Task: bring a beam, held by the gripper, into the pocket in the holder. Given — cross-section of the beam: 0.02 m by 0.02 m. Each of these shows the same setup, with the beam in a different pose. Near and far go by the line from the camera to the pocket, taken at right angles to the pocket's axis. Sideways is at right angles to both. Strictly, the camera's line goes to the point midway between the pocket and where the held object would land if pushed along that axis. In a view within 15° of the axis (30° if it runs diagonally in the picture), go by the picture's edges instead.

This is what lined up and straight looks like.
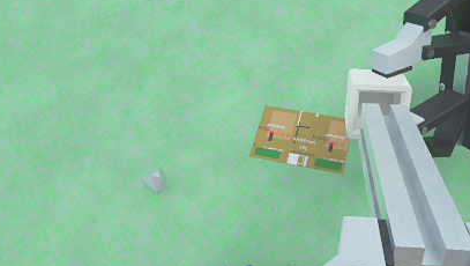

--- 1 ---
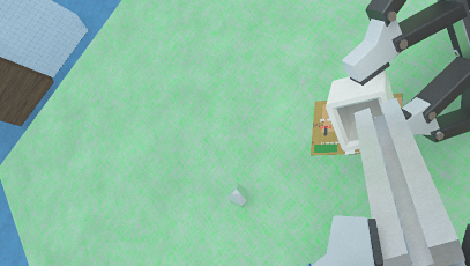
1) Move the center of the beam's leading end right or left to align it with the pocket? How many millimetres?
left, 9.0 mm
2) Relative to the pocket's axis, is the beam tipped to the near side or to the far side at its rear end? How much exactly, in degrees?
near side, 9 degrees
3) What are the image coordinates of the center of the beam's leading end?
(381,124)
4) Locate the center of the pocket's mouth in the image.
(362,123)
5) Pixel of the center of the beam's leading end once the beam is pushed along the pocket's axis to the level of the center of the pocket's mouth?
(381,117)
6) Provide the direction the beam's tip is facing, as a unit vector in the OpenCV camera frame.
[0.04, -0.46, 0.89]

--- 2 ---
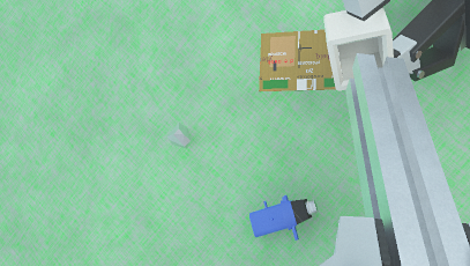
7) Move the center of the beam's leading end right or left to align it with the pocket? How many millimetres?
left, 3.5 mm
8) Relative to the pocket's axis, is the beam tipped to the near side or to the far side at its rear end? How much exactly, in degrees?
0 degrees
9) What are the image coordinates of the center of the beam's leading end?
(373,75)
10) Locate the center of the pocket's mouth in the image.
(362,61)
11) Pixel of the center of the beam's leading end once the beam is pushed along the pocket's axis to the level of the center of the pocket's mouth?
(368,53)
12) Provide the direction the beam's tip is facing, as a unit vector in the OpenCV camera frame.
[-0.03, -0.71, 0.70]

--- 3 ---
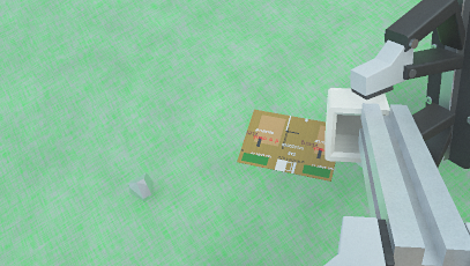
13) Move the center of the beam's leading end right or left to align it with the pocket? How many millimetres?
left, 12.4 mm
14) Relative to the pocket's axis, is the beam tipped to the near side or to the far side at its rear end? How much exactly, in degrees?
near side, 2 degrees
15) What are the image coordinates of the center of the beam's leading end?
(381,124)
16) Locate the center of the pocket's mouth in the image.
(356,136)
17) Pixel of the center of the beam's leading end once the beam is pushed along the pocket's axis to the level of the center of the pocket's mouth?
(381,123)
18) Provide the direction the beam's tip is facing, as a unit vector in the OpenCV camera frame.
[0.04, -0.46, 0.89]

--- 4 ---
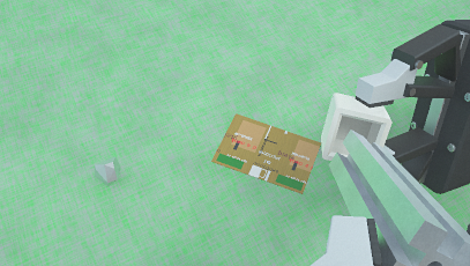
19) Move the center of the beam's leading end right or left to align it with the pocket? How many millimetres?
right, 1.7 mm
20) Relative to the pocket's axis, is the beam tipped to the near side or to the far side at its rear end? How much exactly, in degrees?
near side, 7 degrees
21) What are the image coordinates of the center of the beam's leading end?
(357,157)
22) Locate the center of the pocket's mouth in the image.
(356,139)
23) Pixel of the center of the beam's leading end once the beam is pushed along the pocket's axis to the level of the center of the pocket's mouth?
(354,145)
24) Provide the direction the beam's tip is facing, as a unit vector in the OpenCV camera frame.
[-0.08, -0.26, 0.96]
